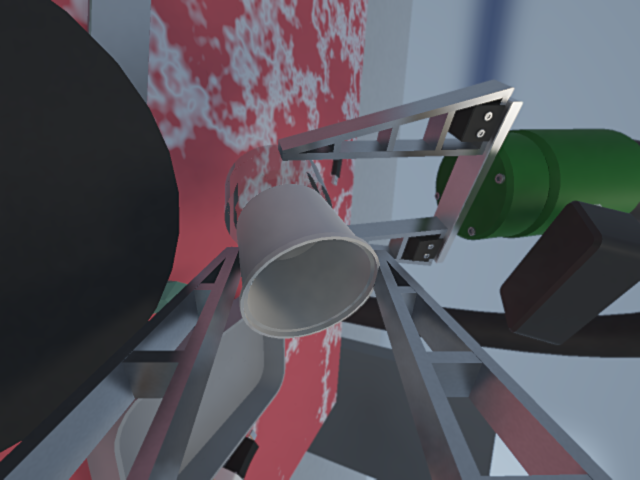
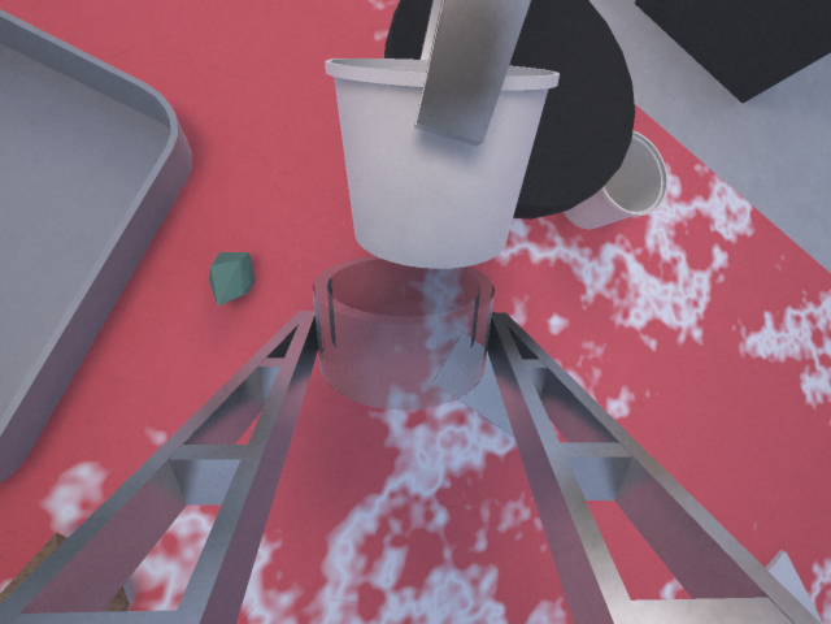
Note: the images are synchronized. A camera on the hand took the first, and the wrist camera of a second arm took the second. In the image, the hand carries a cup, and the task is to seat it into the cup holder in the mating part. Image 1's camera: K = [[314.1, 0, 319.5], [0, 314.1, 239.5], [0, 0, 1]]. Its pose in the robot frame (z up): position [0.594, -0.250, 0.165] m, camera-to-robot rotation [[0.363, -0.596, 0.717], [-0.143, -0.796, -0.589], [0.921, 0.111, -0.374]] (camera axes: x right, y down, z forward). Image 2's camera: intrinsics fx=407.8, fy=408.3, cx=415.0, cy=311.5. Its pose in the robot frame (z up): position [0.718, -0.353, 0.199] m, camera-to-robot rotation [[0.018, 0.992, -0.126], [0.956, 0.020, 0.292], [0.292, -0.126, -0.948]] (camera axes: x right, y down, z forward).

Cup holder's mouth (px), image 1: [280, 218]
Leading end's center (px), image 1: [284, 225]
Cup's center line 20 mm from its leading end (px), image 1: [298, 258]
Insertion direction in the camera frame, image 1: [-0.21, -0.65, 0.73]
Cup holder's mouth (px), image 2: [404, 282]
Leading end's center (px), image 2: [430, 233]
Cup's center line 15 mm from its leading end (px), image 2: [434, 174]
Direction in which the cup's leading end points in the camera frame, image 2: [-0.04, 0.83, 0.56]
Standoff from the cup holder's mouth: 14 mm
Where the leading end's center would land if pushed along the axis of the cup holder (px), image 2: [428, 282]
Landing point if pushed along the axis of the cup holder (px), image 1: [280, 206]
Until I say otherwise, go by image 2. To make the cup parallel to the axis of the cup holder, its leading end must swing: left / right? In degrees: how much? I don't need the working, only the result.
1 deg right
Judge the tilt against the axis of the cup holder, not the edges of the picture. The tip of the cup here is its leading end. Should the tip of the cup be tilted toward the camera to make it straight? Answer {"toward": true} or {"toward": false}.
{"toward": true}
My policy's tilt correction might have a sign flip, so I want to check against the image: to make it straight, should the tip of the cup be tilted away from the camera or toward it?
The tip should be tilted toward the camera.
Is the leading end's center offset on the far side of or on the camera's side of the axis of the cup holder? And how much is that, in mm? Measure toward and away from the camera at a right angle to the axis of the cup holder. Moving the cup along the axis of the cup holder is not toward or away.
0 mm
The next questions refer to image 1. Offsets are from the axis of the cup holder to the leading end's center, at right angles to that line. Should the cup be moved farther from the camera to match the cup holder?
Yes
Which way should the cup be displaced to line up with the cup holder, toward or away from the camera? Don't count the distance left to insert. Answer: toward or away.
away
